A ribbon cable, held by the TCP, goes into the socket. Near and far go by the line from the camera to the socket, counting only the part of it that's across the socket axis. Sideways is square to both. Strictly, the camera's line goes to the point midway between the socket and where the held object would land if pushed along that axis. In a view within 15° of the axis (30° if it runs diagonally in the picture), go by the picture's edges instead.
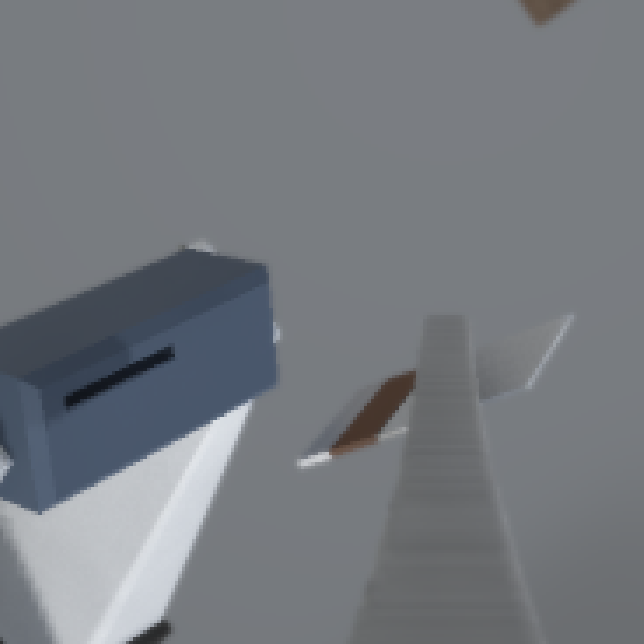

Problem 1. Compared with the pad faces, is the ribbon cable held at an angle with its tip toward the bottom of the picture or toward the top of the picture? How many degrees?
Down, 28°

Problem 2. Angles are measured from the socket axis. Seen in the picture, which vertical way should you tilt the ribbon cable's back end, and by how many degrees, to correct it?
Down, 28°

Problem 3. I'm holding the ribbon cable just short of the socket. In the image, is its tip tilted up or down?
Down

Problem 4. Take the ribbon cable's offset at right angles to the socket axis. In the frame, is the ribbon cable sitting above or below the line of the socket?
Above

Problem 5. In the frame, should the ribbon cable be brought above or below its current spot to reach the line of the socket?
Below

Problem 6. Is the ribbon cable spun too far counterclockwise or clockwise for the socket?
Counterclockwise

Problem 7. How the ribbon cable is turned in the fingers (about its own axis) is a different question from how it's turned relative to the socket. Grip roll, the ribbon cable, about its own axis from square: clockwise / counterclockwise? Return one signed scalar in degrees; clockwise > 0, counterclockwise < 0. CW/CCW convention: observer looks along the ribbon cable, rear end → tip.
-1

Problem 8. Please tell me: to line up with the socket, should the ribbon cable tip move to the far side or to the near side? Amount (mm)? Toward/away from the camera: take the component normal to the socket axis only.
Near side, 2 mm

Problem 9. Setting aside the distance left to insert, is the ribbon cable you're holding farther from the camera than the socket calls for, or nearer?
Farther
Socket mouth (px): (122, 376)
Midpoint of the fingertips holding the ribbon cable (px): (446, 371)
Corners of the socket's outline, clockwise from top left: (66, 396), (174, 344), (176, 356), (67, 409)
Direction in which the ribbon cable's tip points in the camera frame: [-0.83, 0.40, 0.38]
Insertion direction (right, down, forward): [-0.83, -0.06, 0.56]
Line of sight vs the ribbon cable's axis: 58°
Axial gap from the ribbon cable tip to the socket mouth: 30 mm
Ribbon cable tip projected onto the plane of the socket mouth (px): (134, 371)
